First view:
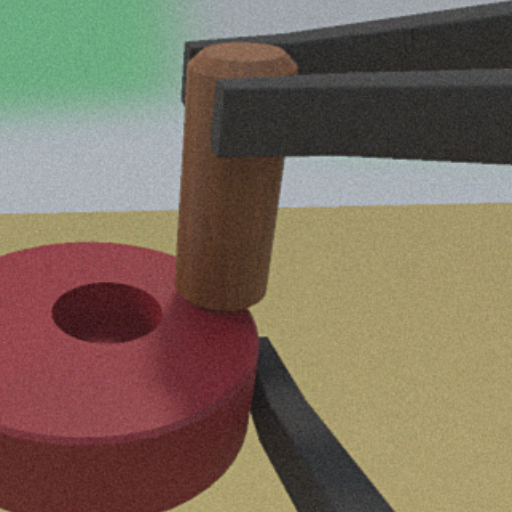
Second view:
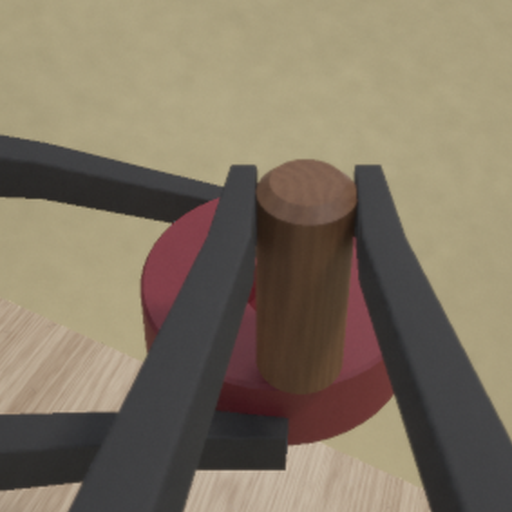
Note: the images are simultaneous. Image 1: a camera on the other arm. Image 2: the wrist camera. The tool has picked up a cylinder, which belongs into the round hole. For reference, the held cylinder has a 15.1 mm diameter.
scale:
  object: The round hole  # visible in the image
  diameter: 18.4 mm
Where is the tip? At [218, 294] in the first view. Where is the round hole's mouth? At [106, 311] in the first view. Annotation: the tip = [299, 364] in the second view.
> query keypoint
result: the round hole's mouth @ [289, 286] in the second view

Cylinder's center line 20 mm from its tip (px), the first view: [229, 185]
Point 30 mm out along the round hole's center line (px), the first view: [106, 138]
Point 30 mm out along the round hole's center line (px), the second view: [294, 163]
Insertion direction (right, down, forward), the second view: [-0.02, 0.85, 0.53]
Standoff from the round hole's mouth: 1 mm
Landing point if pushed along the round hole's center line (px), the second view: [298, 367]
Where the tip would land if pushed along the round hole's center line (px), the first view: [218, 298]

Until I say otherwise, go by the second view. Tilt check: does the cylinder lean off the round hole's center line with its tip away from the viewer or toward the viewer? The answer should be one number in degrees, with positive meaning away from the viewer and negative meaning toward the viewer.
0

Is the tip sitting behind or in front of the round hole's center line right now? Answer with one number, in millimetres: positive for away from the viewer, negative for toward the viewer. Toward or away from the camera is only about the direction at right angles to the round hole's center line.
-19

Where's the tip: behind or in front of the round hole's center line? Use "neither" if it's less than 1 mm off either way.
In front

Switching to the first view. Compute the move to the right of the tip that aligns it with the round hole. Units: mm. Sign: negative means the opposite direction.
-18

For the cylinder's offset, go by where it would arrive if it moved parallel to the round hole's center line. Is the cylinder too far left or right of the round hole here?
right
